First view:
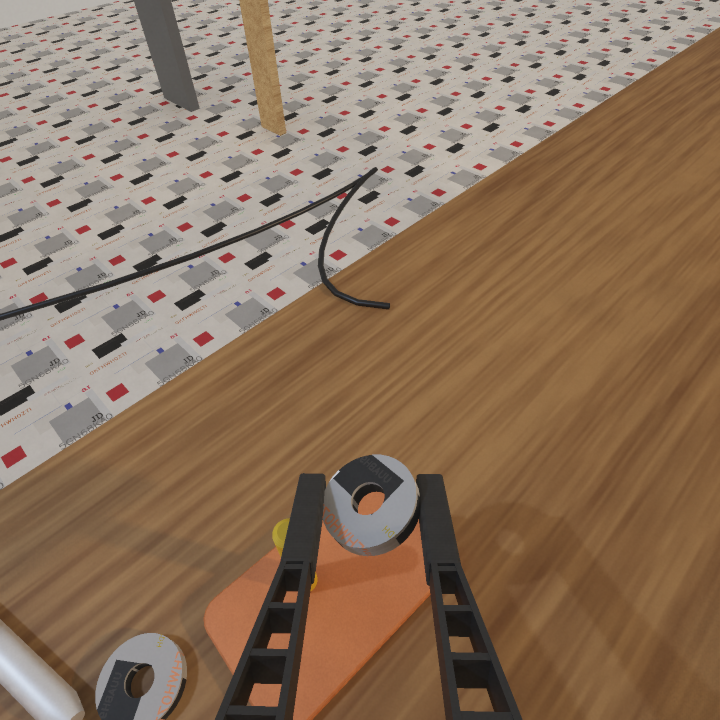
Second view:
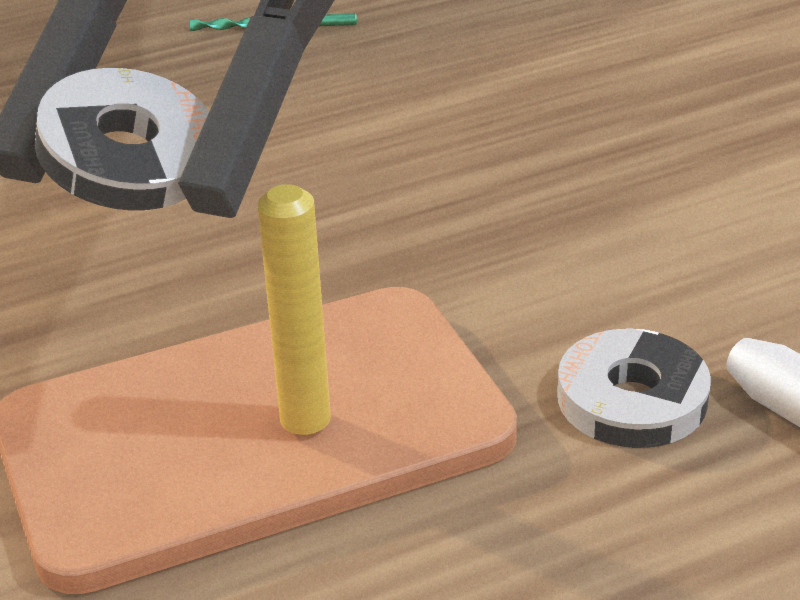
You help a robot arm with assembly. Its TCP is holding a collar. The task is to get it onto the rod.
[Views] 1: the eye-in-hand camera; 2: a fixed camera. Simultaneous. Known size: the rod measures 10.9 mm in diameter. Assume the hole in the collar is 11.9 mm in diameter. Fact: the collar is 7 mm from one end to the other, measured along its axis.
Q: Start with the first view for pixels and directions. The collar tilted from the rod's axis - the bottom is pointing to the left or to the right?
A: right

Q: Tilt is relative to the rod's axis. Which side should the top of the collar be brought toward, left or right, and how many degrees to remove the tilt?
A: Right, 17°

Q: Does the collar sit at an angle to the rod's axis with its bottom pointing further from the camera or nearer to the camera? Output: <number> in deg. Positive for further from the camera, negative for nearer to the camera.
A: -7
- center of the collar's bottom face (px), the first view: (374, 507)
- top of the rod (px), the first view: (286, 531)
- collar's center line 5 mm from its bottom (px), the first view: (369, 500)
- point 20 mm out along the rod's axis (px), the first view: (277, 507)
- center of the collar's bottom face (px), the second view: (124, 151)
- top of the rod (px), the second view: (284, 193)
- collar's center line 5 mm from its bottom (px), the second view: (127, 131)
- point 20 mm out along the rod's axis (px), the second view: (276, 101)
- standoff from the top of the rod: 7.3 mm
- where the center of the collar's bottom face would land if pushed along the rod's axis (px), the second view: (129, 184)
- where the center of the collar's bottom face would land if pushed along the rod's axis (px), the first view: (374, 516)
